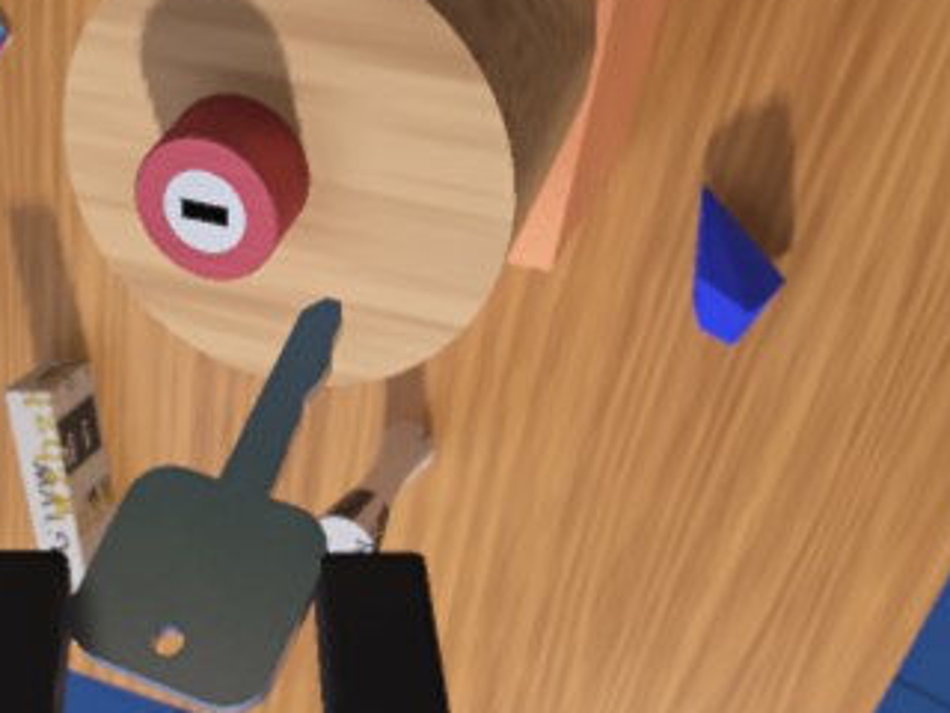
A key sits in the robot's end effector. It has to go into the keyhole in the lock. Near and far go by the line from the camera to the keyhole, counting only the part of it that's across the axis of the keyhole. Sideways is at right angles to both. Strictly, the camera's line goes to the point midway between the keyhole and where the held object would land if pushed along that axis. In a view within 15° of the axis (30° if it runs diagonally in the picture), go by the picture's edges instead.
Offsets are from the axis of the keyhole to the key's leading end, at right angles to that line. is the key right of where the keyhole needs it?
yes
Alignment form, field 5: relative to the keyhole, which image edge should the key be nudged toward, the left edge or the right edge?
Left edge
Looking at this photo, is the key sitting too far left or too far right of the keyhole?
It's sitting too far right.
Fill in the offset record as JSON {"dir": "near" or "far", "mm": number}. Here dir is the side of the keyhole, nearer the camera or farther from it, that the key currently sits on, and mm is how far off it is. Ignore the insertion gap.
{"dir": "near", "mm": 13}
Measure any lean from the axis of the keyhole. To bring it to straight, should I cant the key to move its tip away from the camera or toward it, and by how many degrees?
Tip away from the camera, 20°
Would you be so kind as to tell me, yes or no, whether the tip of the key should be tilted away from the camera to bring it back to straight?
Yes
